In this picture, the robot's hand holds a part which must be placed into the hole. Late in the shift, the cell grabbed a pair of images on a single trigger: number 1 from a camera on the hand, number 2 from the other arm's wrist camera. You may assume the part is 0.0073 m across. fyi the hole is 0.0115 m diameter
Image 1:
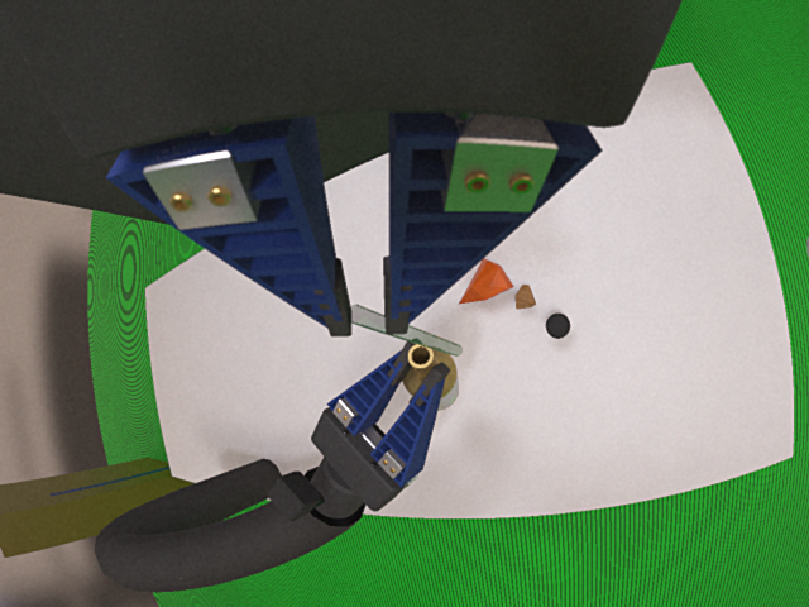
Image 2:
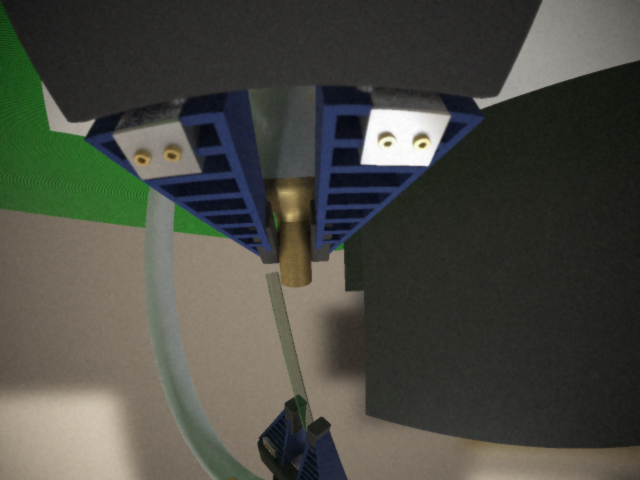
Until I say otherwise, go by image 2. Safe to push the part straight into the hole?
No. Swing the part's rear end 7° left and 20° away from the camera, pivoting on its tip. Move the part 12.4 mm right and 18.2 mm toward the camera. Then guide it straight in.
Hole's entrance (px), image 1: [420, 355]
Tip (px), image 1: [457, 350]
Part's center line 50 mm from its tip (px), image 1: [417, 336]
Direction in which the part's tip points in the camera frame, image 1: [0.50, 0.24, 0.83]
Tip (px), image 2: [271, 272]
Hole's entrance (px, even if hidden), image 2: [296, 281]
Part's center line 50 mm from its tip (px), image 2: [291, 358]
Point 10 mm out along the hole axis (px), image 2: [297, 299]
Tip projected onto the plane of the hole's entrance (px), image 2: [271, 269]
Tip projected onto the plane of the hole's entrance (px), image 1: [457, 351]

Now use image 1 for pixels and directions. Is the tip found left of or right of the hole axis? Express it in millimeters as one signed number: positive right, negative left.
21.7

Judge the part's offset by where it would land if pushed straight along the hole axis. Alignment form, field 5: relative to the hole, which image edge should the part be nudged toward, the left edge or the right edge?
Left edge
